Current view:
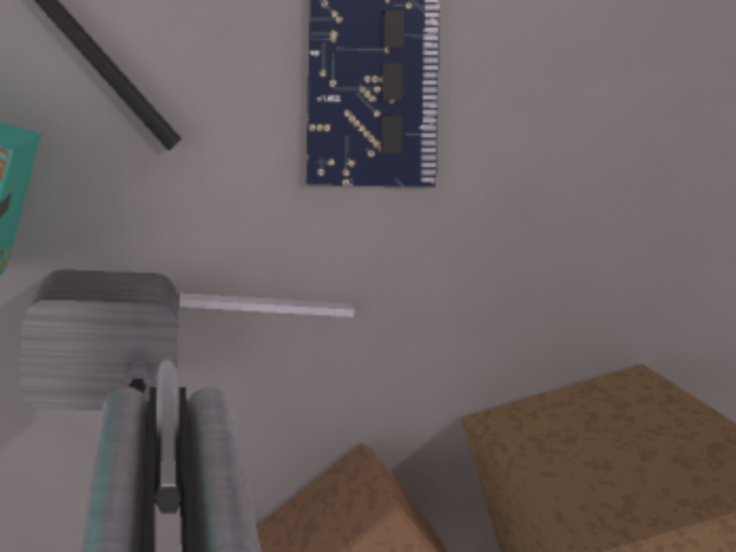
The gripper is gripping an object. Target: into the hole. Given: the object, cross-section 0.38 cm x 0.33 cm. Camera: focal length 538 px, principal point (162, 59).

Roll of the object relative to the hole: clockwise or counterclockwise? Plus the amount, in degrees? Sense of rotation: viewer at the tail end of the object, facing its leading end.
Can't tell exactly from this view: somewhere between 19° clockwise and 11° counterclockwise. A closer look or another angle would help.
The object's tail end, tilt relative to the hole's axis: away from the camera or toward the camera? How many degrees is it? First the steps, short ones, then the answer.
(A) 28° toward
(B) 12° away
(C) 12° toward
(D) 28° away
Leading end at (167, 368)
30 mm back along its center line: (167, 436)
If it were straight, that would be at (168, 478)
The difference has a component of 38.8 px toward the camera
At about 6.35 px/mm, that's 38.8 / 6.35 = 6.1 mm
Its tail end leans asin(6.1 / 30) = 12° that way, so its leading end points away from the camera
Answer: C
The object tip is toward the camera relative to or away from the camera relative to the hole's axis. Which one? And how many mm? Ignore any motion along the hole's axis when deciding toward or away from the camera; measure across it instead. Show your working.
Leading end at (167, 368), hole at (137, 386)
Gap along the axis ≈ 8.8 mm
Pushed straight in, it lands at (166, 346)
Its miss has a component of 41.2 px toward the camera
Scale that way ≈ 4.37 px/mm
Offset = 41.2 / 4.37 = 9.4 mm
Answer: Toward, 9.4 mm
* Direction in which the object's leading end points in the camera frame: [0.00, 0.20, 0.98]
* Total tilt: 12°
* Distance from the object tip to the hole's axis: 11.4 mm
